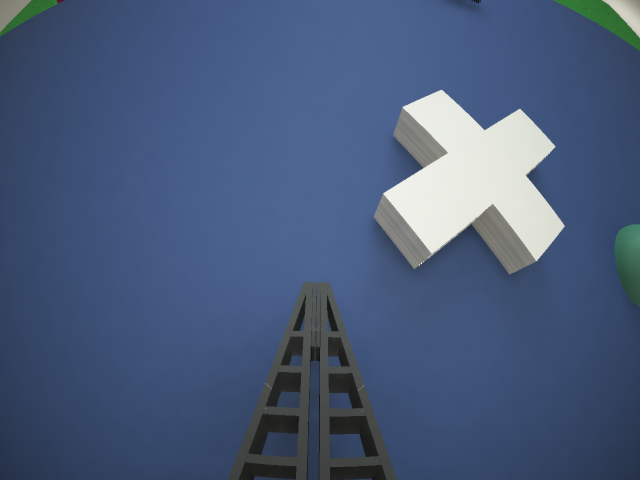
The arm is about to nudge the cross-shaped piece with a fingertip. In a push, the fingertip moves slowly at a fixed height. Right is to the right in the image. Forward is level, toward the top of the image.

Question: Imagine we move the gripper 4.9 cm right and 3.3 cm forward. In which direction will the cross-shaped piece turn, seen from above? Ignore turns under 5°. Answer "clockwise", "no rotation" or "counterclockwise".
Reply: no rotation

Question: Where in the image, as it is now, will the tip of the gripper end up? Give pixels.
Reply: [434, 209]

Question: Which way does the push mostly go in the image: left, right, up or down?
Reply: right

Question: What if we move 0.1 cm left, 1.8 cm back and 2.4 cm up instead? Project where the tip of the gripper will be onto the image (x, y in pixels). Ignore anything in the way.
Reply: [314, 336]

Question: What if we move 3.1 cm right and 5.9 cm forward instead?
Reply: [386, 155]
